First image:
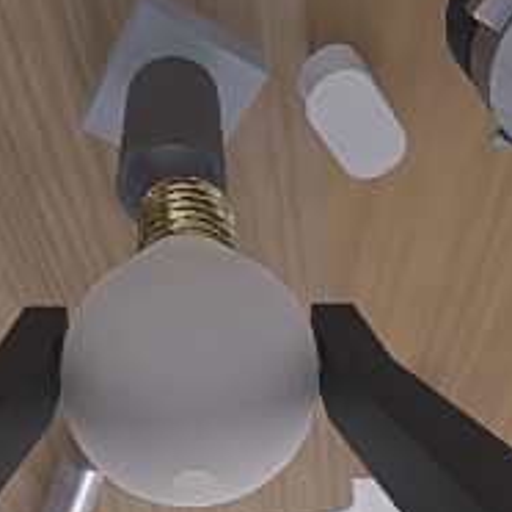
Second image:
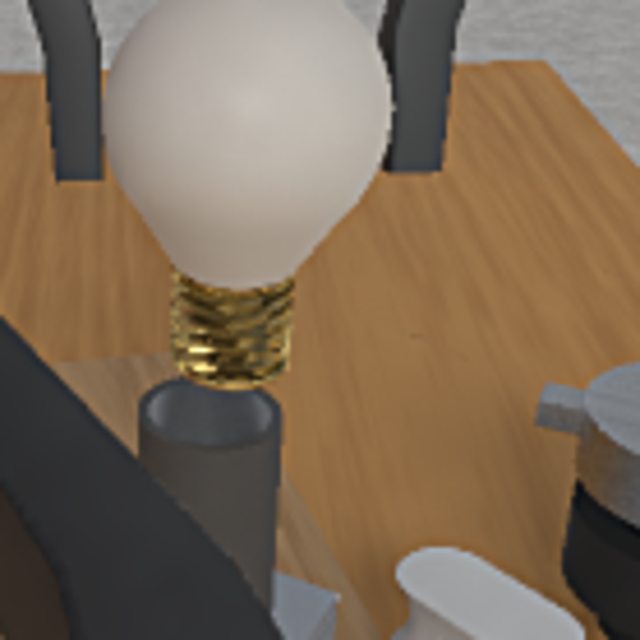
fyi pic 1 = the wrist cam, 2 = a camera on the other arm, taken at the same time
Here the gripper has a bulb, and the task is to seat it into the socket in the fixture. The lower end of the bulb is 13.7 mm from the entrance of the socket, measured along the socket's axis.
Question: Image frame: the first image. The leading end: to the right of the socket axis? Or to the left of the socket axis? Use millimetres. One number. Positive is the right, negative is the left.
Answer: 4
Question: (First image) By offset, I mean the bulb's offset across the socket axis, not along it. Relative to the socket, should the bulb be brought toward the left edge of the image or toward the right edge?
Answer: It should be brought toward the left edge.
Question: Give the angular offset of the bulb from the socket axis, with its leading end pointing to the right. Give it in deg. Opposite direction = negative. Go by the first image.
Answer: -1
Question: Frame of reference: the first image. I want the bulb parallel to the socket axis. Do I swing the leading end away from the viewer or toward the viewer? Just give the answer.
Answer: Away
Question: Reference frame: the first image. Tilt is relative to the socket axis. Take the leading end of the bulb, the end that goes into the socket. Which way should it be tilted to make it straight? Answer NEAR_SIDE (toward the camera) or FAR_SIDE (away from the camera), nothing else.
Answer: FAR_SIDE
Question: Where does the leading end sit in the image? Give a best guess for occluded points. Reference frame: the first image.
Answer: (184, 214)
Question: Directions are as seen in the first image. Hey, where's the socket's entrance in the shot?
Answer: (171, 187)
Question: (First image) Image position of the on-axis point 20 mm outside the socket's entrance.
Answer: (171, 225)
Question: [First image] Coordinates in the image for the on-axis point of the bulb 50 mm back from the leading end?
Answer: (189, 345)
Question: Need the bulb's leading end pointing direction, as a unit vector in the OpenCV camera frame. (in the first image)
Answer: [-0.03, -0.70, 0.72]
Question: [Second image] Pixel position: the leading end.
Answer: (228, 360)
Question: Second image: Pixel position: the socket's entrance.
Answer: (209, 411)
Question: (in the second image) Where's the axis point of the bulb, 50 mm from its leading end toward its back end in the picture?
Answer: (239, 153)
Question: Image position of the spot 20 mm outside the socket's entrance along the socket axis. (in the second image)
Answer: (211, 333)
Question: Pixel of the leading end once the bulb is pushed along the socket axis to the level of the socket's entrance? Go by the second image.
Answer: (226, 413)
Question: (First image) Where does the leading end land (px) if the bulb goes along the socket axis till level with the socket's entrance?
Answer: (184, 189)
